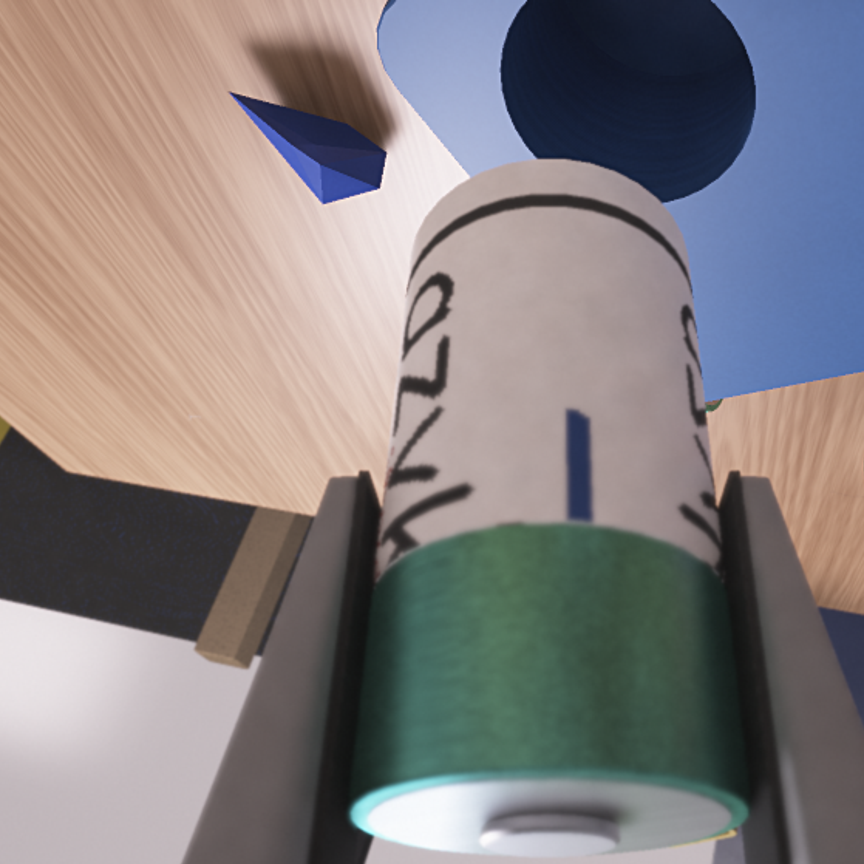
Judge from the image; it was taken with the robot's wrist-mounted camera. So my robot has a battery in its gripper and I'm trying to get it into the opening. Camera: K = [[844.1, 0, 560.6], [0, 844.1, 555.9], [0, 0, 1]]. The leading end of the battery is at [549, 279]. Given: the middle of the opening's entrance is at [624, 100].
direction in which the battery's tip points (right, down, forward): [-0.01, -0.87, 0.49]
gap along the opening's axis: 28.4 mm
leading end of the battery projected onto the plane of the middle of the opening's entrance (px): [614, 81]
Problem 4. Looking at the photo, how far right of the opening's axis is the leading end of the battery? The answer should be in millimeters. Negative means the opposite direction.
-1.7
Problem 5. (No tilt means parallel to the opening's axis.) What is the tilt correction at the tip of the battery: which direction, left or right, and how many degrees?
Right, 13°
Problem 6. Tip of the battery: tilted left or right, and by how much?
Left by 13°
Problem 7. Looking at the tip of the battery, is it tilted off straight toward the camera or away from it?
Away
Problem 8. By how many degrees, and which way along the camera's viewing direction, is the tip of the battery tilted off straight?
8° away from the camera
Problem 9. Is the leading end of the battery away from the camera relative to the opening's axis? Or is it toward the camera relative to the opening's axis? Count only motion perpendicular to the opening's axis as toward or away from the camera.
toward
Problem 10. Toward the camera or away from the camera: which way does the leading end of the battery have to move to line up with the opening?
away
